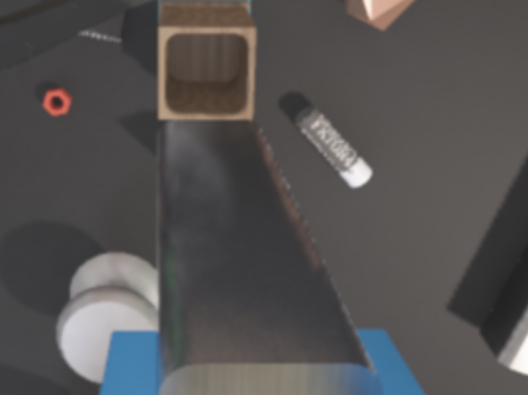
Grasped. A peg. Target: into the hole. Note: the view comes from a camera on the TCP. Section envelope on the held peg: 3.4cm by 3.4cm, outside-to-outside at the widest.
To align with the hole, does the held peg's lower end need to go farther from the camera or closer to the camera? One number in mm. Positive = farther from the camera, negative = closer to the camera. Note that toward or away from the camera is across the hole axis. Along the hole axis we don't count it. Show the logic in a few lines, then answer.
Tip at (209, 169), hole at (206, 74)
Gap along the axis ≈ 73.2 mm
Pushed straight in, it lands at (205, 104)
Its miss has a component of 29.8 px farther from the camera
Scale that way ≈ 2.26 px/mm
Offset = 29.8 / 2.26 = 13.2 mm
So: -13.2
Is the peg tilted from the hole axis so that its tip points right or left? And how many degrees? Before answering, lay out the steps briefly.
Tip at (209, 169)
50 mm back along its center line: (224, 244)
If it were straight, that would be at (214, 243)
The difference has a component of 10.5 px right
At about 3.96 px/mm, that's 10.5 / 3.96 = 2.7 mm
Its rear end leans asin(2.7 / 50) = 3° that way, so its tip points left
So: Left, 3°
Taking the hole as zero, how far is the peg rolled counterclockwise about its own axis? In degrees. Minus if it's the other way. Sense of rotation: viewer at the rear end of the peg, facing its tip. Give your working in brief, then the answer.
Across its tip, its midline runs from (157, 169) to (261, 168)
Matched to the hole, that would run from (157, 169) to (261, 169)
So it's rolled about 0°
So: 0
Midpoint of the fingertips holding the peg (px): (247, 362)
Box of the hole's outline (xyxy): [164, 33, 249, 115]
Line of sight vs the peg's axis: 23°
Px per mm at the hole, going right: 2.4
